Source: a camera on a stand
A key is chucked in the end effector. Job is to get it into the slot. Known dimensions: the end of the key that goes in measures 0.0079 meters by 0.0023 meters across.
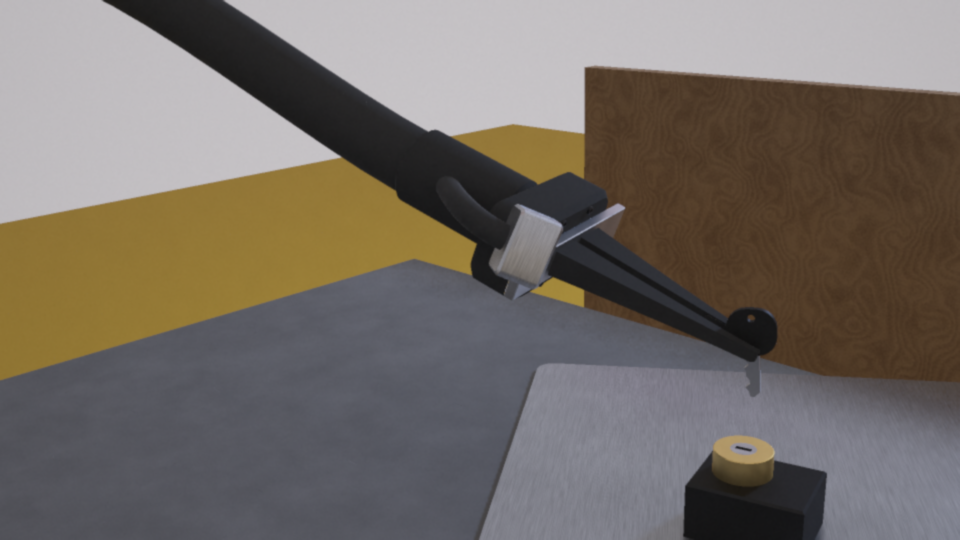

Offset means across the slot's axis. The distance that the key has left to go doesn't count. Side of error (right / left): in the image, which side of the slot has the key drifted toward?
Right
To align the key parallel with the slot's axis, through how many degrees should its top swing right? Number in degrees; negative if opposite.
4
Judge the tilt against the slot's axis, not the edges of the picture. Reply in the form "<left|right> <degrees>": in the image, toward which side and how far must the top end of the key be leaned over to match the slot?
right 4
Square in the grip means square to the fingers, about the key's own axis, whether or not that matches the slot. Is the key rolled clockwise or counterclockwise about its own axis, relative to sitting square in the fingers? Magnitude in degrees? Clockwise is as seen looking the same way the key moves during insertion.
Unclear from this view: probably between 0 degrees and 31 degrees counterclockwise. A closer look or another angle would help.
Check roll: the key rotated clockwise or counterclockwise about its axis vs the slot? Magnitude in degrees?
Hard to tell from this view: somewhere between 0 degrees and 31 degrees counterclockwise. I'd look again from closer, or from another side.
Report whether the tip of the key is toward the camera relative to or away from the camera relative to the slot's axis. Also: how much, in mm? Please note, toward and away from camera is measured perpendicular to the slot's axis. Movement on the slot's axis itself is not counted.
Away, 8.9 mm
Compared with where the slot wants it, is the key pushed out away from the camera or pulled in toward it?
Pushed out
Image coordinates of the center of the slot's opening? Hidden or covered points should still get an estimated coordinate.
(743, 448)
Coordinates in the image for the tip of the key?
(752, 395)
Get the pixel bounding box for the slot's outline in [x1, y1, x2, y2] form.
[734, 445, 752, 451]
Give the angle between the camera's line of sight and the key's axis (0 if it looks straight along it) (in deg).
66 degrees
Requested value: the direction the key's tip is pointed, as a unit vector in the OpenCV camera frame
[0.09, 0.95, 0.28]
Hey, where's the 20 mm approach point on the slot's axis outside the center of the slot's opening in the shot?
(745, 414)
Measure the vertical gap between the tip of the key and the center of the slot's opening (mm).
27.2 mm
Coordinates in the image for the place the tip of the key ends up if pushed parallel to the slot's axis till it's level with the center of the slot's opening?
(750, 441)
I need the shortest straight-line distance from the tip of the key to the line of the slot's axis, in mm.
9.5 mm
